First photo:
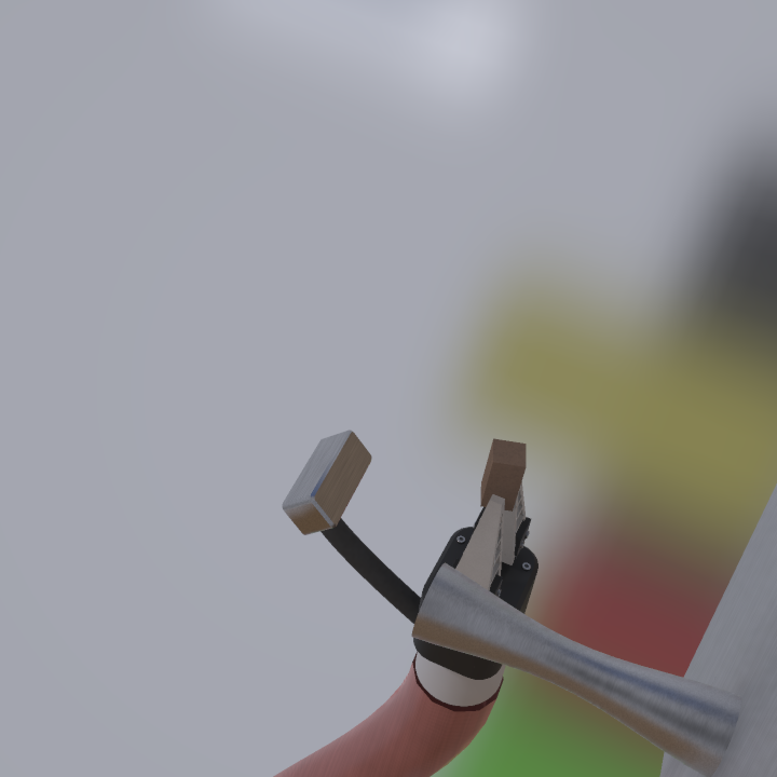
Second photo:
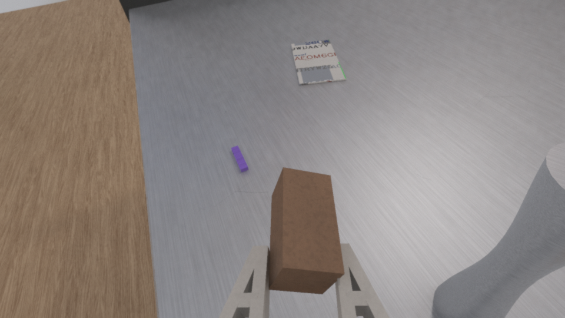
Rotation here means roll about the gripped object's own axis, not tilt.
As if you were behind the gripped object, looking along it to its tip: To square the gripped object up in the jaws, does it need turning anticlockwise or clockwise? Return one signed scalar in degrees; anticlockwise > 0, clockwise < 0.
20

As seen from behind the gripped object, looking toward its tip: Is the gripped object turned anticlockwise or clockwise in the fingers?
Clockwise
